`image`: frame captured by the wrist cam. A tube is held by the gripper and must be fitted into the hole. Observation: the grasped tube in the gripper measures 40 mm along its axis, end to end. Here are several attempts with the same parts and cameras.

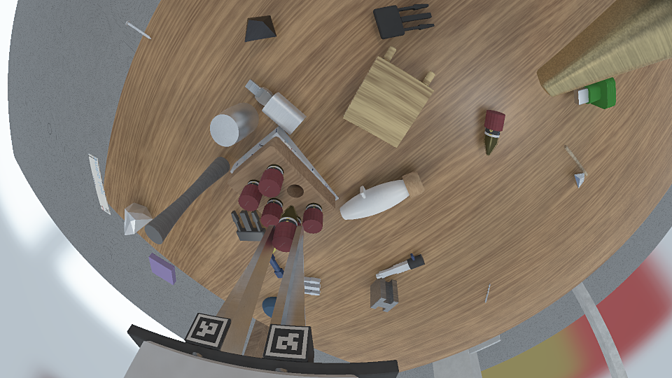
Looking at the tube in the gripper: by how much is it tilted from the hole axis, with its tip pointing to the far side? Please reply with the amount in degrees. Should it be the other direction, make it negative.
0
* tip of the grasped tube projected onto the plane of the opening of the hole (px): (294, 193)

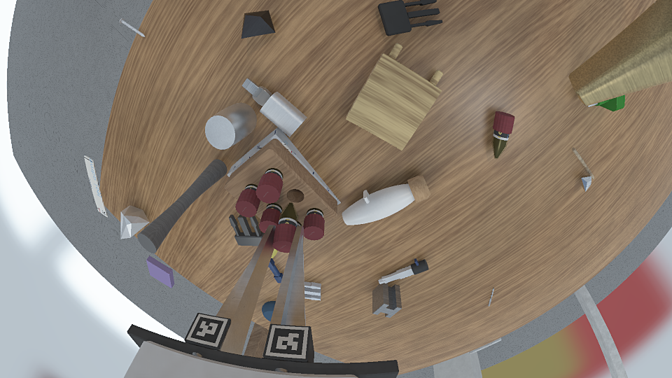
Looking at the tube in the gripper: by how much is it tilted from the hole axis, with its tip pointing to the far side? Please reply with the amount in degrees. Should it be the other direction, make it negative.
-9
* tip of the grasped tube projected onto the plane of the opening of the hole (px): (292, 197)

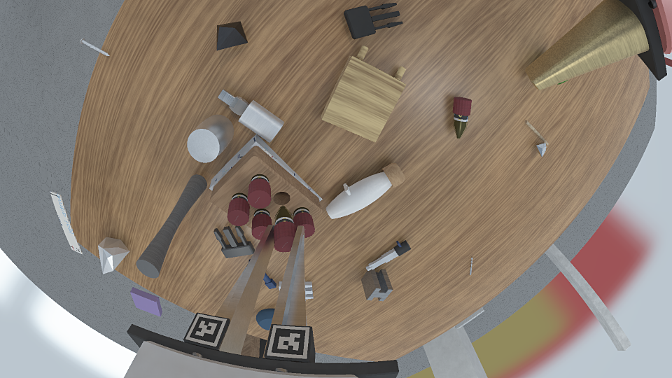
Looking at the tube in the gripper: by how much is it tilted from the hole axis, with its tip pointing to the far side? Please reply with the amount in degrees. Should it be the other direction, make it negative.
0
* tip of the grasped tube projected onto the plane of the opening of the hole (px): (281, 198)

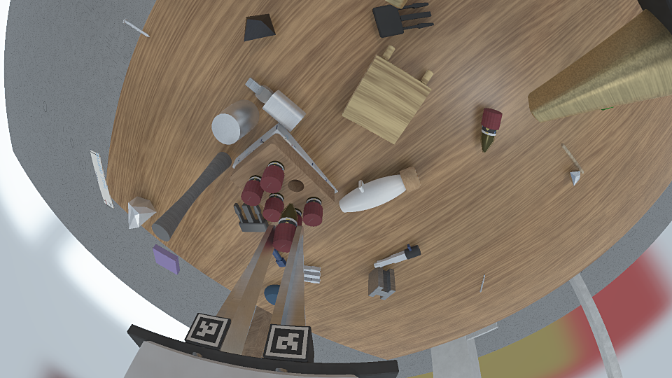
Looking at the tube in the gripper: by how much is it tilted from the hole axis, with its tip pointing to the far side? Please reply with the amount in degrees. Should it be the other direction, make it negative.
-2
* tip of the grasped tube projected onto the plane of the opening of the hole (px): (294, 183)

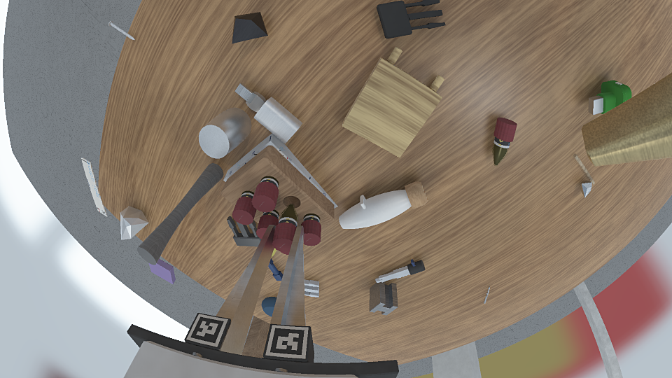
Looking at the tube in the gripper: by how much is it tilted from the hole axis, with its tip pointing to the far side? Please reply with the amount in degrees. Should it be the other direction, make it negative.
0
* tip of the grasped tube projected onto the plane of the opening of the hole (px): (291, 202)
